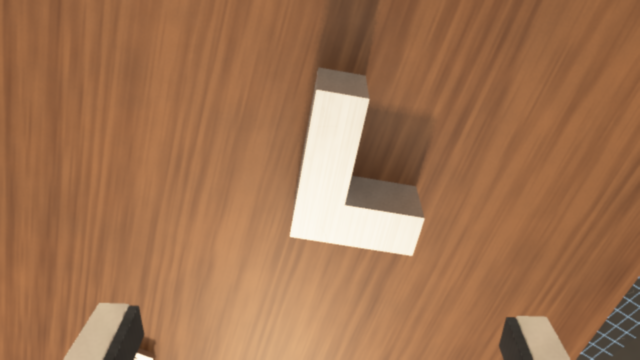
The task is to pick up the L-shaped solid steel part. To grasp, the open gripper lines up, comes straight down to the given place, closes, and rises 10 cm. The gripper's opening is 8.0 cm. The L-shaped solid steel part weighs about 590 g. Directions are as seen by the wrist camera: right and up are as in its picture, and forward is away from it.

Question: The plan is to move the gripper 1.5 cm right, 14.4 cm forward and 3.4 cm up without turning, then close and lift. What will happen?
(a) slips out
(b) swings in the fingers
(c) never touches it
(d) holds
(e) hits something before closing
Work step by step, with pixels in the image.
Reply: Open fingertips: [270, 174] and [433, 178]
Their height above the table: 1.1 cm
Way in: clear.
The fingers overlap it by 1.9 cm from their tips.
Width at the pads: 2.2 cm
Once gripped, the pads press on it head-on.
Weight: about 590 g
Center of mass: [344, 177], 1.1 cm horizontally from the middle of where it's gripped
The pads can hold that.
Answer: d
